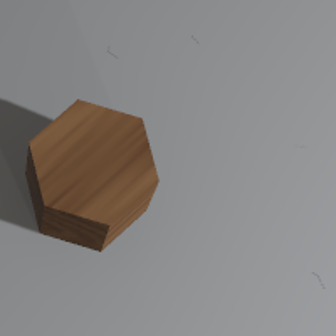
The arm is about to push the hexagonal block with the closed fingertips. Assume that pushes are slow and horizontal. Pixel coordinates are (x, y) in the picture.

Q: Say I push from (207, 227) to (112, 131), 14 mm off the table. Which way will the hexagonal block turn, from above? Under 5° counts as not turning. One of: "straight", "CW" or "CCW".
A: CCW
